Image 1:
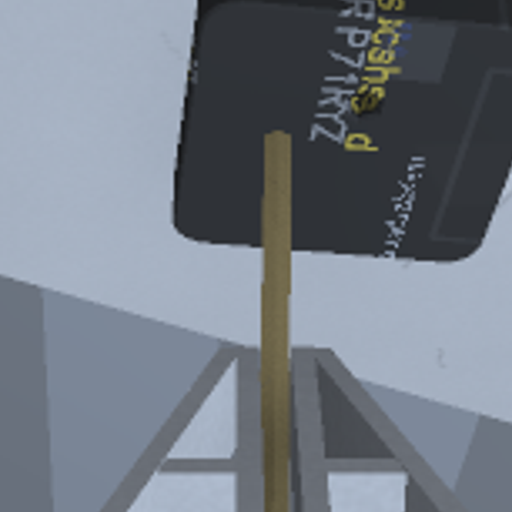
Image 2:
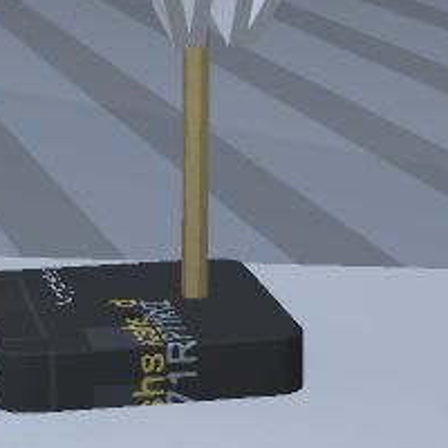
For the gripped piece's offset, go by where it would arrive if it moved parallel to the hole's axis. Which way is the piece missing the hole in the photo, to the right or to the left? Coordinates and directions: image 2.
It's missing it to the right.

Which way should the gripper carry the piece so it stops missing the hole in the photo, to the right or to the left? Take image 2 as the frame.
It should carry it to the left.

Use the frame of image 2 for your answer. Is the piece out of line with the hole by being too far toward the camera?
No

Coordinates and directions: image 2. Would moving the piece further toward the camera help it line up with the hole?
Yes

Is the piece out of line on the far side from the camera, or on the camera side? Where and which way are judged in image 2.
On the far side from the camera, 6.7 mm.
